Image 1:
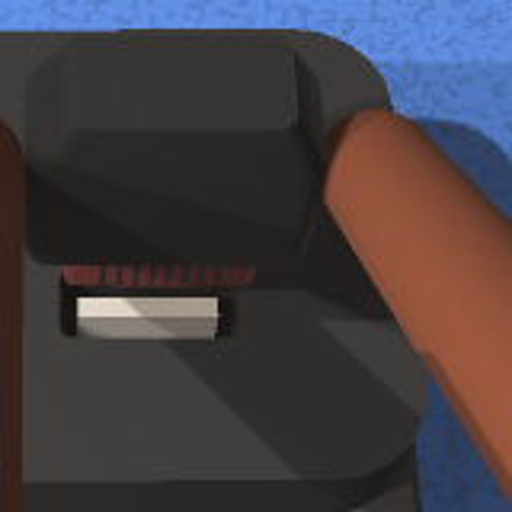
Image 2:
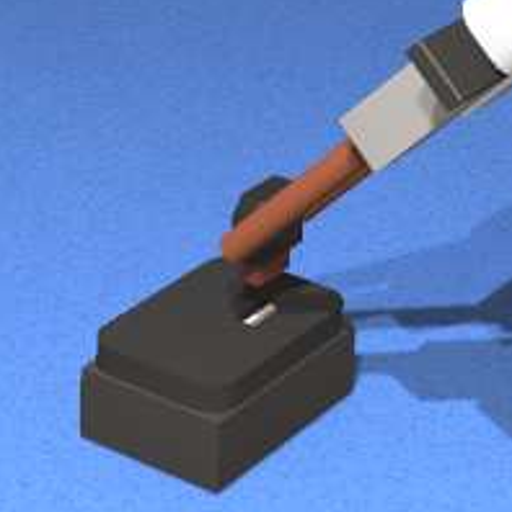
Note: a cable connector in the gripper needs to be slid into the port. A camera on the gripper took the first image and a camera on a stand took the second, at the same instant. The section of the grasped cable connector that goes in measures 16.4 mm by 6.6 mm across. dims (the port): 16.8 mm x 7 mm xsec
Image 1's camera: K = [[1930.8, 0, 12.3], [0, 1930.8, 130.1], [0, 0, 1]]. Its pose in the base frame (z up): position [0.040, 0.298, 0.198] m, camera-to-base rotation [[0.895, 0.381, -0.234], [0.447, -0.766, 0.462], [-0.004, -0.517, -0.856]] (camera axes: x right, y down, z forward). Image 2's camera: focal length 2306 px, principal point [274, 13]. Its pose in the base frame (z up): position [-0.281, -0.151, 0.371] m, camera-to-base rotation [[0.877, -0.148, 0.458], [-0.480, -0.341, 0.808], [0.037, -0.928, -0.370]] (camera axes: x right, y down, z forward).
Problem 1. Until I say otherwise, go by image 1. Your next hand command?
Move the cable connector 1.6 mm farther from the camera. Then slide it straight in.

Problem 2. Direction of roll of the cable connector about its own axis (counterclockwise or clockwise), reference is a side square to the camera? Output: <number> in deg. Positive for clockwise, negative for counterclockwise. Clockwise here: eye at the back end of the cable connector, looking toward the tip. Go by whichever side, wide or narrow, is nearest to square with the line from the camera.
-8.4
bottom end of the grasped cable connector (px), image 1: [157, 253]
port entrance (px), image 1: [148, 303]
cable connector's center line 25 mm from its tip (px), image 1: [177, 102]
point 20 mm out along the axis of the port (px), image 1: [162, 199]
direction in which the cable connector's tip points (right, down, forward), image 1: [0.00, 0.52, 0.86]
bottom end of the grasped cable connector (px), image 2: [265, 273]
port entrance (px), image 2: [259, 311]
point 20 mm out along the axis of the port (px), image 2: [262, 251]
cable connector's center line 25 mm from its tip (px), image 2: [268, 197]
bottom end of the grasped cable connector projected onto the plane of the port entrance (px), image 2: [264, 313]
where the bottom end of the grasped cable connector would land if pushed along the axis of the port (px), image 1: [148, 319]

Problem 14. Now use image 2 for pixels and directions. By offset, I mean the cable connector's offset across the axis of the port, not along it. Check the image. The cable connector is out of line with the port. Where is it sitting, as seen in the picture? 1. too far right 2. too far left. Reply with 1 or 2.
1

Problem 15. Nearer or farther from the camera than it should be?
nearer

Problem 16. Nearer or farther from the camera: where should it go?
farther
